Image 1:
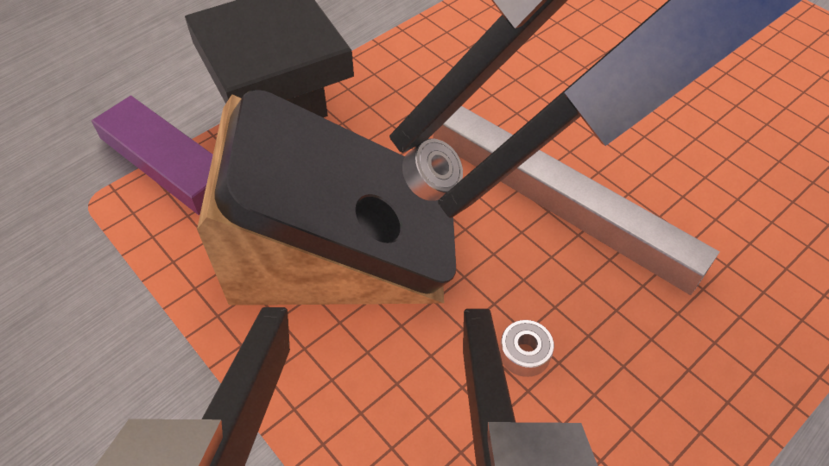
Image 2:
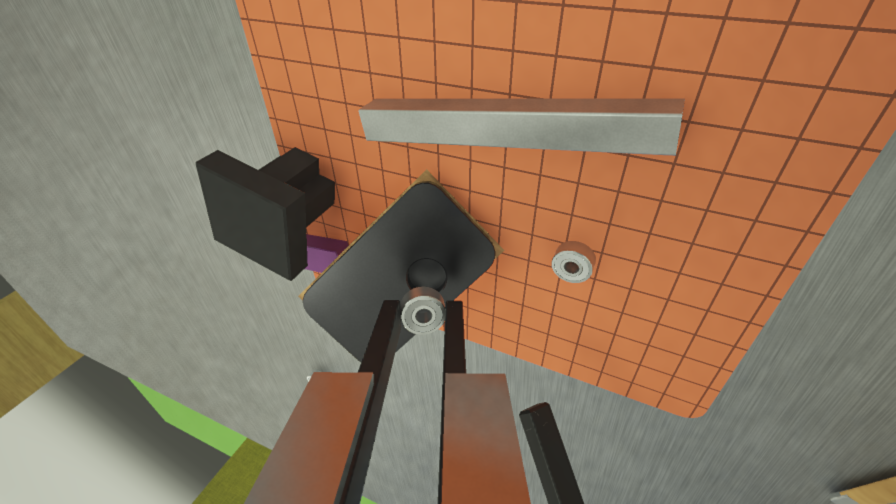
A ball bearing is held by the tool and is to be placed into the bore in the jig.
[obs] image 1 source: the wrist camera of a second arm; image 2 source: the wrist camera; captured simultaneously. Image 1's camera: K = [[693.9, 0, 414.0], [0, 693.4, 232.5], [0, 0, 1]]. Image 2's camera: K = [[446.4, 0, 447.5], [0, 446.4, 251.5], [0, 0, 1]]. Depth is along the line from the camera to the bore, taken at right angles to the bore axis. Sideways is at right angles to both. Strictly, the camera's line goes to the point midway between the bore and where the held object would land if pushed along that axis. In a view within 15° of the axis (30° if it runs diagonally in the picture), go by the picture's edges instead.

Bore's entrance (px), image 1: (379, 218)
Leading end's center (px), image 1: (426, 174)
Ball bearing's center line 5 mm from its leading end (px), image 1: (434, 168)
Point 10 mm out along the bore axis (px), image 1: (394, 204)
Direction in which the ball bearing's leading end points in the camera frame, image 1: [-0.55, 0.31, 0.78]
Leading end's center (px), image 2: (422, 305)
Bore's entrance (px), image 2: (426, 278)
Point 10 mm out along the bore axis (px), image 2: (425, 284)
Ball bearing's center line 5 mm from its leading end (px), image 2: (423, 312)
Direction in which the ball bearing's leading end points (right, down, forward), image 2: [-0.12, -0.41, 0.90]
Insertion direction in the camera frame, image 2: [0.01, -0.25, 0.97]
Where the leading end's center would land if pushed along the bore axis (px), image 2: (426, 283)
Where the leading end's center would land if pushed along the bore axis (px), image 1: (375, 220)
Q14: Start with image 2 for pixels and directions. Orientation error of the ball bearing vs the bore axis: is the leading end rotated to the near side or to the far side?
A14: Near side
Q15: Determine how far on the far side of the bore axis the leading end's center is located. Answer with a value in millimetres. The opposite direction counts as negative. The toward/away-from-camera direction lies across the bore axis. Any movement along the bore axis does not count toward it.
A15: 2.6
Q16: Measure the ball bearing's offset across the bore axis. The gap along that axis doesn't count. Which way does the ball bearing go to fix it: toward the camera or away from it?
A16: Toward the camera, 2.6 mm.
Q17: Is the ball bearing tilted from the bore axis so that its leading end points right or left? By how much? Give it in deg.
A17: Left, 9 degrees
